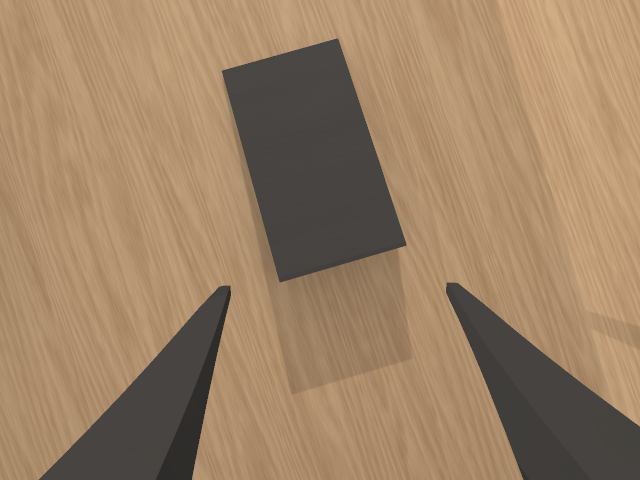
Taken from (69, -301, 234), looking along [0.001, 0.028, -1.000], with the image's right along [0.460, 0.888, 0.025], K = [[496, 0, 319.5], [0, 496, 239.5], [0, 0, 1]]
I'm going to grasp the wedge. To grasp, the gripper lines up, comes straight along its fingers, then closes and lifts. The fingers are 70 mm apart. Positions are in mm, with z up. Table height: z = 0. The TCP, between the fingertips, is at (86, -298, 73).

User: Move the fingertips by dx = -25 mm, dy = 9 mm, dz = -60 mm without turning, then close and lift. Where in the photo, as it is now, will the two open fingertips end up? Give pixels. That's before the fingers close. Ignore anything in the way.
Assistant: (243, 219) and (400, 217)

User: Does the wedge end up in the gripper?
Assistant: Yes
